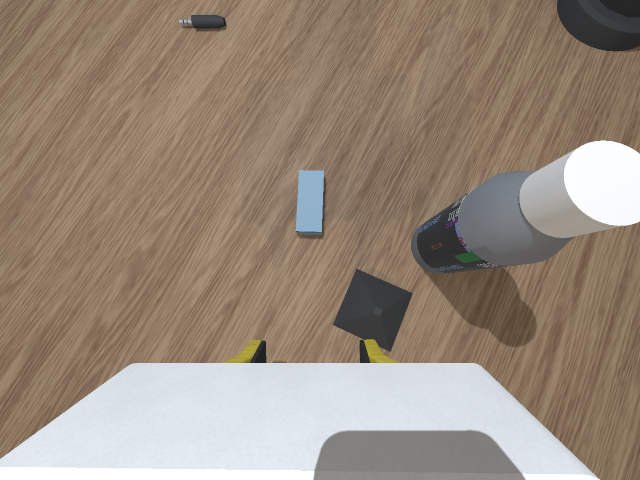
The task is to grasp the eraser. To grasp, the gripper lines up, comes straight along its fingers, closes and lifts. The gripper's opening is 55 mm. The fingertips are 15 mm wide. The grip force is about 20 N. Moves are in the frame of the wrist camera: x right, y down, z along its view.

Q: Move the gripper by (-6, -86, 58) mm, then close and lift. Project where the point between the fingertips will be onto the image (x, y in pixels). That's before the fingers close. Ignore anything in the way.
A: (307, 215)

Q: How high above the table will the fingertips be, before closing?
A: 5 mm

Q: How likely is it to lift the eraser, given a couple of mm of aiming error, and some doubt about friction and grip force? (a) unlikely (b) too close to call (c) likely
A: c

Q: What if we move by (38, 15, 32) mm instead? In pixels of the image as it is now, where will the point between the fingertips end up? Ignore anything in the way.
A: (367, 354)

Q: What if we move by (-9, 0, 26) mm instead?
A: (301, 335)
